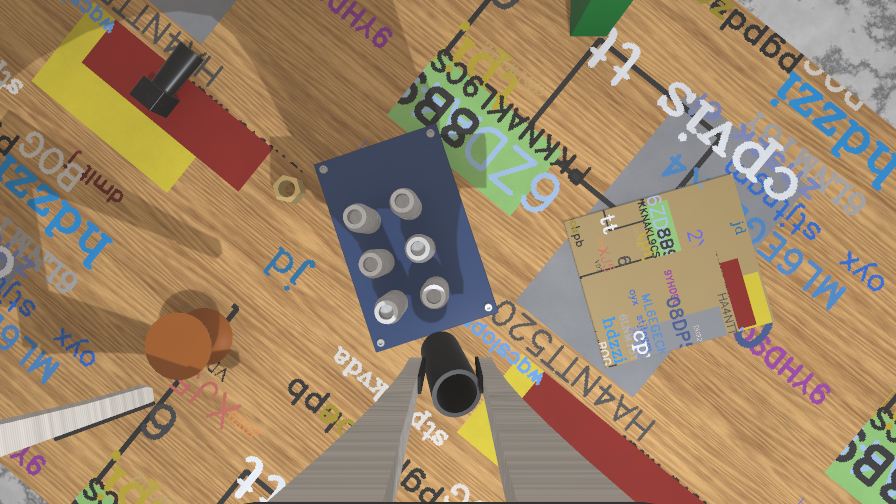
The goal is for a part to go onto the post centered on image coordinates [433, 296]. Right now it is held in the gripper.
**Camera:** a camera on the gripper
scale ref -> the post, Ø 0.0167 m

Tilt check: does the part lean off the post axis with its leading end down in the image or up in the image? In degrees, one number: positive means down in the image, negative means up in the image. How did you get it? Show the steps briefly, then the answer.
Leading end at (440, 349)
30 mm back along its center line: (451, 378)
If it were straight, that would be at (438, 370)
The difference has a component of 8.1 px down in the image
At about 2.23 px/mm, that's 8.1 / 2.23 = 3.6 mm
Its tail end leans asin(3.6 / 30) = 7° that way, so its leading end points up in the image
So: -7
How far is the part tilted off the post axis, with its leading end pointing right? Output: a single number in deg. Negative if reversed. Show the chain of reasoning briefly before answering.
Leading end at (440, 349)
30 mm back along its center line: (451, 378)
If it were straight, that would be at (438, 370)
The difference has a component of 13.1 px right
At about 2.24 px/mm, that's 13.1 / 2.24 = 5.8 mm
Its tail end leans asin(5.8 / 30) = 11° that way, so its leading end points left
So: -11
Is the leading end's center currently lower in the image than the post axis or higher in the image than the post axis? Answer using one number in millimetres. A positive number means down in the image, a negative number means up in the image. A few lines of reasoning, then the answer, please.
Leading end at (440, 349), post at (433, 296)
Gap along the axis ≈ 4.8 mm
Pushed straight on, it lands at (440, 347)
Its miss has a component of 50.7 px down in the image
Scale that way ≈ 1.81 px/mm
Offset = 50.7 / 1.81 = 28.0 mm
So: 28.0
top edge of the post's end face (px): (433, 284)
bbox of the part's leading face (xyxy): [420, 331, 459, 368]
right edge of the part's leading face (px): (459, 348)
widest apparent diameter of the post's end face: 24 px
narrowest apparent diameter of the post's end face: 23 px
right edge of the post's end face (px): (445, 296)
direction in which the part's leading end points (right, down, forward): [-0.18, -0.12, 0.98]
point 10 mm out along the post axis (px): (432, 299)
